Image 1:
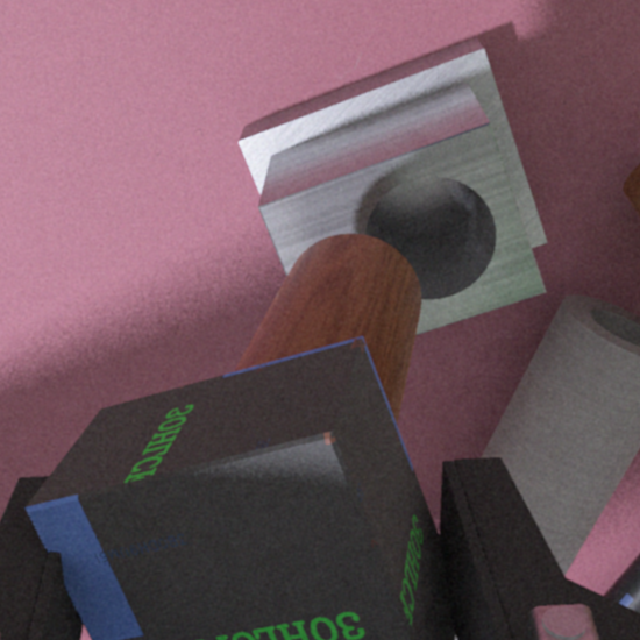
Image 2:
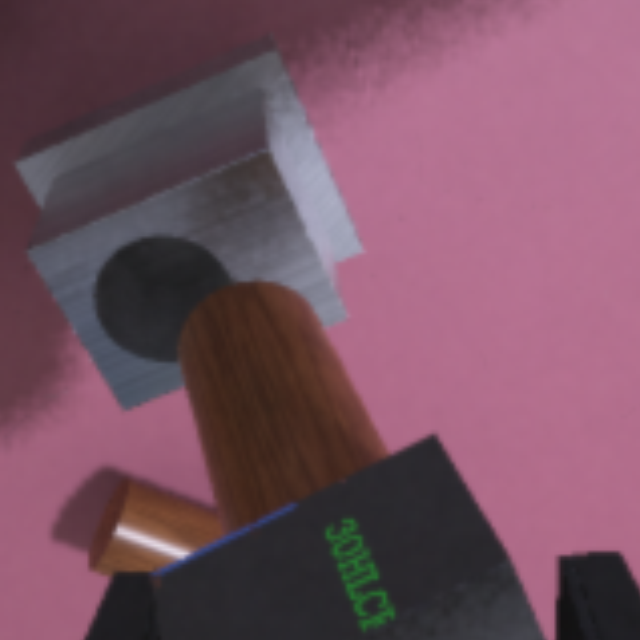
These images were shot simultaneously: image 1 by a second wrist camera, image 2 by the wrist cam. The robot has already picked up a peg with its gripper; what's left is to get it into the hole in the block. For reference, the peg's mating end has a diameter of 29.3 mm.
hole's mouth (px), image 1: [430, 239]
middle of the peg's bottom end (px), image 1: [352, 298]
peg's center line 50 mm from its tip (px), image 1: [313, 404]
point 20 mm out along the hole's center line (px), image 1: [437, 268]
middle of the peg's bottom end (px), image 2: [251, 347]
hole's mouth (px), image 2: [164, 300]
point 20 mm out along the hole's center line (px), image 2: [161, 341]
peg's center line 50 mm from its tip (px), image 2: [305, 487]
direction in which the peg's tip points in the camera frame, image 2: [-0.26, -0.47, 0.84]
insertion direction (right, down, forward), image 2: [-0.12, -0.48, 0.87]
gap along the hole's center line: 31.0 mm
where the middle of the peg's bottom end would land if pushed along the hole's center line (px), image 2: [247, 283]
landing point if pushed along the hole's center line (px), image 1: [351, 249]
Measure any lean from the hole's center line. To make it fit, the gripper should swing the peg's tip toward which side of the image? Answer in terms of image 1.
Left
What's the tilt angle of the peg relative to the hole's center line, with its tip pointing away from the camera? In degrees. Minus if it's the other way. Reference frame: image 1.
2
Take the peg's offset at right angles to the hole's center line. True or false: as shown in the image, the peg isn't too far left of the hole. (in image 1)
False
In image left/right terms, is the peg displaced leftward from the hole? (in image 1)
Yes
